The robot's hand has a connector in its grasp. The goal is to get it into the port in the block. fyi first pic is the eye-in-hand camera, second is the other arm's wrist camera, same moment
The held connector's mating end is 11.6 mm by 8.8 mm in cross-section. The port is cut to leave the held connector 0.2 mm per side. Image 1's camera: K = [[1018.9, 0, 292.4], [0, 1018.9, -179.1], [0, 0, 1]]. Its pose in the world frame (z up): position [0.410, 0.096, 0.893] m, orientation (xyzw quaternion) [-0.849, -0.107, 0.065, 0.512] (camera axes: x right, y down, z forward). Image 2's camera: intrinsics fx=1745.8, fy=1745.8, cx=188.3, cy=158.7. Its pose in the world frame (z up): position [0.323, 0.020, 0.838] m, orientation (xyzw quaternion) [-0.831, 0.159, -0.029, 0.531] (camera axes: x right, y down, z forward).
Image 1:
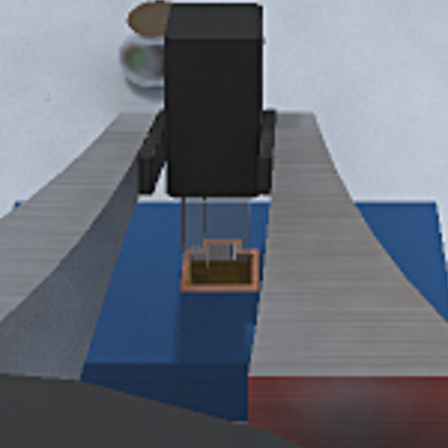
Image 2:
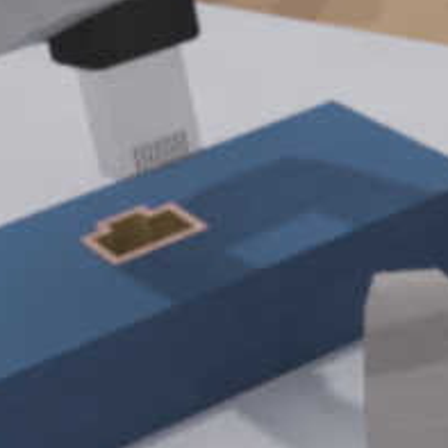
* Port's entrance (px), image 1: (220, 269)
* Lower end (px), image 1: (216, 249)
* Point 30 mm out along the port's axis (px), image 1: (214, 151)
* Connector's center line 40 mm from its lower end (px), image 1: (214, 47)
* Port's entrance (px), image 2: (143, 233)
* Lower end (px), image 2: (152, 165)
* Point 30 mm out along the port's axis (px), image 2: (112, 21)
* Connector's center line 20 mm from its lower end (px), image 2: (118, 12)
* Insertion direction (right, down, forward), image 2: [0.12, 0.89, 0.43]
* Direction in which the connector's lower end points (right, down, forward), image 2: [0.21, 0.94, 0.27]
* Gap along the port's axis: 12 mm
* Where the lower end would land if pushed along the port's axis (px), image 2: (164, 247)
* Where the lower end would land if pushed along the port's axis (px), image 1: (218, 294)

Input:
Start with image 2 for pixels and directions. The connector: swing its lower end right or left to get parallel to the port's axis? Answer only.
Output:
Left

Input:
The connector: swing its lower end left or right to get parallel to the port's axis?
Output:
Left

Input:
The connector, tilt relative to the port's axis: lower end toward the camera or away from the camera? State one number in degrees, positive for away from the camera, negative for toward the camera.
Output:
-10

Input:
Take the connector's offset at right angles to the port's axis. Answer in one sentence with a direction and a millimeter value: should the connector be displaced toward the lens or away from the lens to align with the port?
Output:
It should be displaced 5 mm away from the lens.

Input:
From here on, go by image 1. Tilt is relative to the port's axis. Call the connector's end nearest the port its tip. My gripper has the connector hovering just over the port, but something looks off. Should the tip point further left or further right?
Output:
Further right.

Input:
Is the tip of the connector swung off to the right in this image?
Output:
No.

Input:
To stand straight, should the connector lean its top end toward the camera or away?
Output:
toward

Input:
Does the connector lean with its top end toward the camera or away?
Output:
away
